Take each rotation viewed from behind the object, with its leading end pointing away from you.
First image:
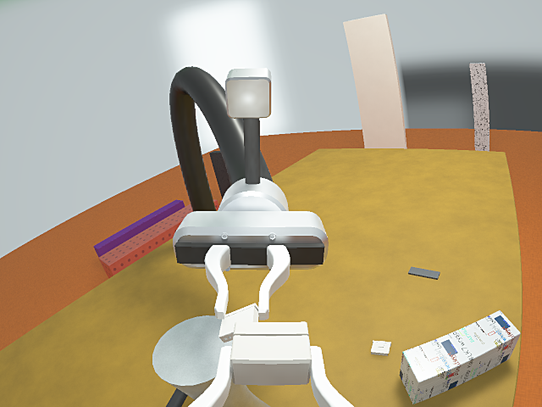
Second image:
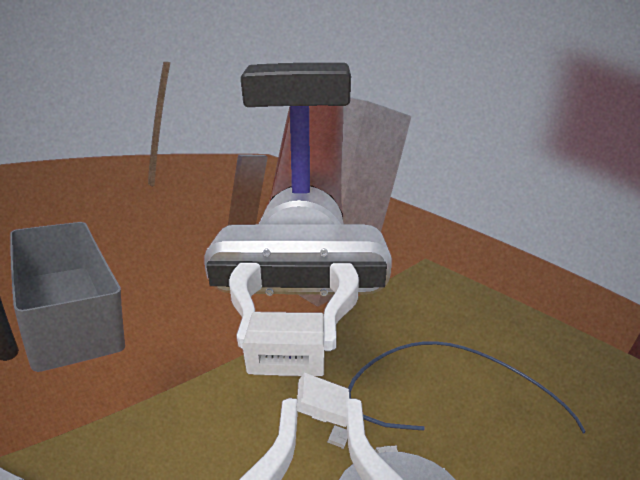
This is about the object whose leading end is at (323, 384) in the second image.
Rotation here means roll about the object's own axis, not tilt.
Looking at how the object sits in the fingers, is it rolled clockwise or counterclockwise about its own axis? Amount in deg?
clockwise, 29°
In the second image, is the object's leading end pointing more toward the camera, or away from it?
away
